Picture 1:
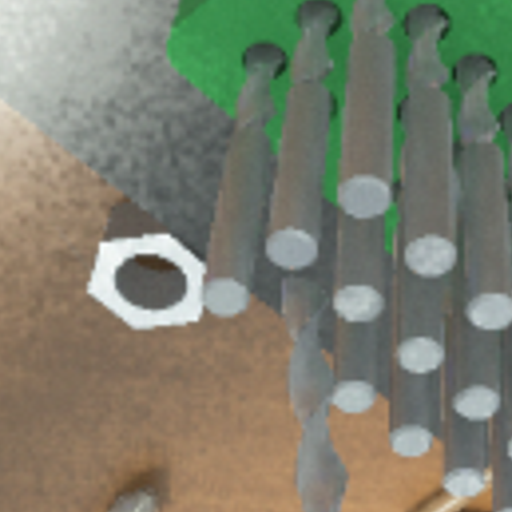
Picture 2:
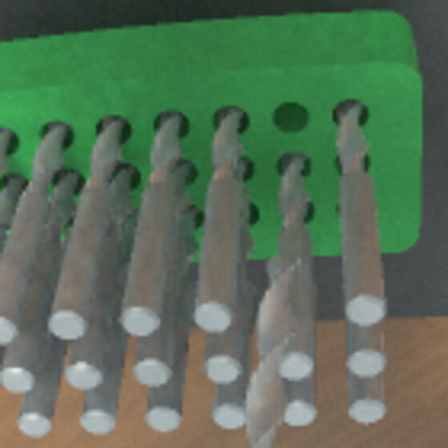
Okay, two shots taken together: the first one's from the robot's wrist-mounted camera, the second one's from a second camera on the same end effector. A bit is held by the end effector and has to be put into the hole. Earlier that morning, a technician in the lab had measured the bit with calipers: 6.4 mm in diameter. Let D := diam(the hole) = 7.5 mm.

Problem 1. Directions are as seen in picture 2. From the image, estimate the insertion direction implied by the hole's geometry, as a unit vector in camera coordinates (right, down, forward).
[0.01, -0.77, 0.63]

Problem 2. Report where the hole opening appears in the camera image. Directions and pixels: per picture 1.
(316, 106)

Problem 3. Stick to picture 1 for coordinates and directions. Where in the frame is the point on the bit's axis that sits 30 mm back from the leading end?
(319, 448)

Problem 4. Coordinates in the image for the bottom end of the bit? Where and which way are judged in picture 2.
(284, 261)

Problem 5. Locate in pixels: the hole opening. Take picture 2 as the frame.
(290, 117)

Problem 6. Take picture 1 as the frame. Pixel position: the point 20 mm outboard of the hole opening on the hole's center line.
(308, 177)

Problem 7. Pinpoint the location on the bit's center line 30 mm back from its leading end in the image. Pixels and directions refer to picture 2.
(266, 405)

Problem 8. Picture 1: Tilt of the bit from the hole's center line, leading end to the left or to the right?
left

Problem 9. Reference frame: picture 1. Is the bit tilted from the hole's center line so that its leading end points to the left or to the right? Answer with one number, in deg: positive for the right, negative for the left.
-7.4

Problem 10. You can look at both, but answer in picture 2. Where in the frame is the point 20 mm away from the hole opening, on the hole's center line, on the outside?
(290, 174)

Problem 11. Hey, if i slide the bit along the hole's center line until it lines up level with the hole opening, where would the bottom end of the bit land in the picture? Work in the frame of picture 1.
(320, 109)

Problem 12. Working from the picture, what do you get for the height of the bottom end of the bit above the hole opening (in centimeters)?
4.49 cm

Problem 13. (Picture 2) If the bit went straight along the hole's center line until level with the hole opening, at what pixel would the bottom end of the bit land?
(286, 118)

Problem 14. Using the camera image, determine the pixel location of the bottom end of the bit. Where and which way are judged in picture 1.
(302, 286)

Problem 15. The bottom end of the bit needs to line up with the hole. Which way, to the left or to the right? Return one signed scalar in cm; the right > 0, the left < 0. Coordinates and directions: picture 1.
-0.08

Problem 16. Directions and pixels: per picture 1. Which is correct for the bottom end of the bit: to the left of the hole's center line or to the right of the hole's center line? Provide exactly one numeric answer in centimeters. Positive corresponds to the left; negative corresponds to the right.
-0.08
